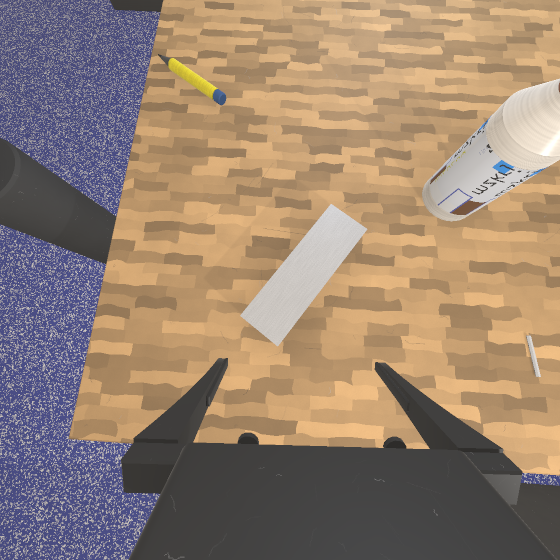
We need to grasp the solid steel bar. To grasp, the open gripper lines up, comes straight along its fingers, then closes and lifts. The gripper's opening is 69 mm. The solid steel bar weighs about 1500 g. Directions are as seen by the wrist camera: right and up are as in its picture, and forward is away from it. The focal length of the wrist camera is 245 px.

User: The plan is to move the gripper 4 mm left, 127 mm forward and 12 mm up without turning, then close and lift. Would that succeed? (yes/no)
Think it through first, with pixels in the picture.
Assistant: Open fingertips: [251, 307] and [321, 308]
Their height above the table: 12 mm
Way in: a finger hits the solid steel bar at [248, 314].
Answer: no

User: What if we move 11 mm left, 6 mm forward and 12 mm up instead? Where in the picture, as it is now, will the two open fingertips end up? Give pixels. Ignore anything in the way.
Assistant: [208, 334] and [348, 338]

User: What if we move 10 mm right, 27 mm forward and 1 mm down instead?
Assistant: [254, 347] and [373, 350]

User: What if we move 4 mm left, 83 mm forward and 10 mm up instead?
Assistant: [244, 315] and [329, 317]

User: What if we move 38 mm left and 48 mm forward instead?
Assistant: [186, 338] and [289, 340]
